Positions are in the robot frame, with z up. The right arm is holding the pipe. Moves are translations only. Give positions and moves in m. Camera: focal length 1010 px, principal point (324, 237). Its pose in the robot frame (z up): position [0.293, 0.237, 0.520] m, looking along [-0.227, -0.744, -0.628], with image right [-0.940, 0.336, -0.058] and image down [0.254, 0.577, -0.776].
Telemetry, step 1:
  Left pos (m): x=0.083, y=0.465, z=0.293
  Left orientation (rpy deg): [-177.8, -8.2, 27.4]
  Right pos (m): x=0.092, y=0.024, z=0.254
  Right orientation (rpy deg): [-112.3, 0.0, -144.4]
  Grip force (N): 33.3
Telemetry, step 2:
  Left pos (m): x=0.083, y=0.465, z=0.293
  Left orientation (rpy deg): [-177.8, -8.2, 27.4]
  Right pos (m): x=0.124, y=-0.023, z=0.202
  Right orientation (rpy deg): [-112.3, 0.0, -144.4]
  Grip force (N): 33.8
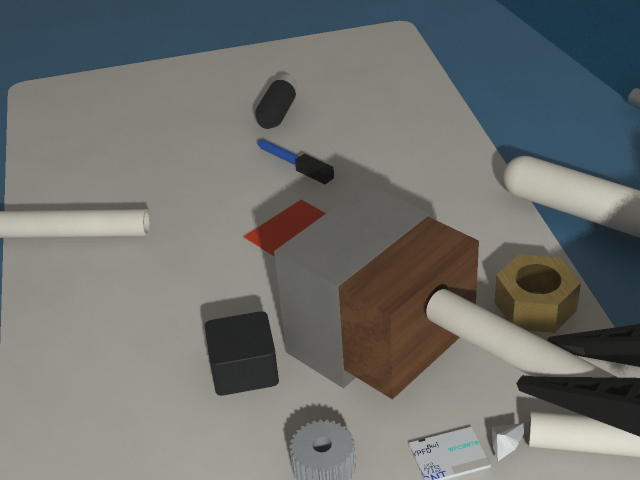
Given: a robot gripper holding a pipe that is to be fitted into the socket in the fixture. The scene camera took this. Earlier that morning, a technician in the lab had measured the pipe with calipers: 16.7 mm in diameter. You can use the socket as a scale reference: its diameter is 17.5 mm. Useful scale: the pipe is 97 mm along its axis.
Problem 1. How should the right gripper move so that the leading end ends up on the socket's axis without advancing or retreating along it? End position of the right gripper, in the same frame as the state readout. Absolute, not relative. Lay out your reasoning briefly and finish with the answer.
Now at x=0.124, y=-0.023, z=0.202
Move by x=-0.005, y=-0.003, z=-0.004
x: 0.124 - 0.005 = 0.119
y: -0.023 - 0.003 = -0.026
z: 0.202 - 0.004 = 0.198
Answer: x=0.119, y=-0.026, z=0.198
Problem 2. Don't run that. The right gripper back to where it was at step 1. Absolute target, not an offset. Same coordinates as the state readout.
x=0.092, y=0.024, z=0.254
